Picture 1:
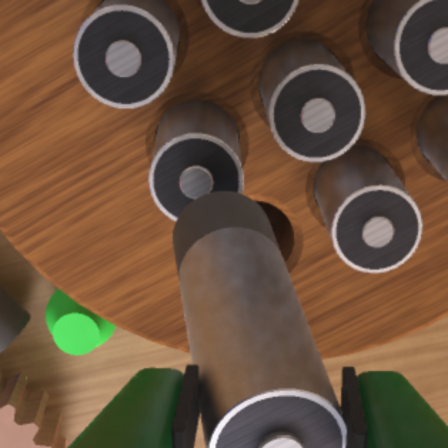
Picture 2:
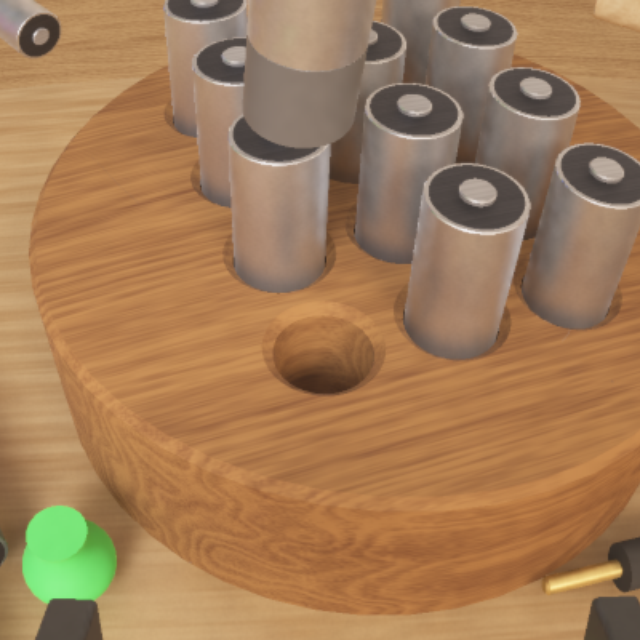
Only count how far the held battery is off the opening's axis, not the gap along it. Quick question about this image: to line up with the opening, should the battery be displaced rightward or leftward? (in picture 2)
It should be displaced rightward.
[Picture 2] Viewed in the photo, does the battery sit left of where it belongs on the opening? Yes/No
Yes
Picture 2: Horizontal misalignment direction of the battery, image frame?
left
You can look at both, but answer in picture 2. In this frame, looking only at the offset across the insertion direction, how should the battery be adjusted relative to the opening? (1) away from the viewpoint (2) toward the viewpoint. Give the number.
2
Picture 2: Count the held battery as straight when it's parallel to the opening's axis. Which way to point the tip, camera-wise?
Toward the camera.
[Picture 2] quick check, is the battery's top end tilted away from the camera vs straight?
no
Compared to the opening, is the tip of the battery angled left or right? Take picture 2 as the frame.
Left.
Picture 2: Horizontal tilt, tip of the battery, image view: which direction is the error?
Left
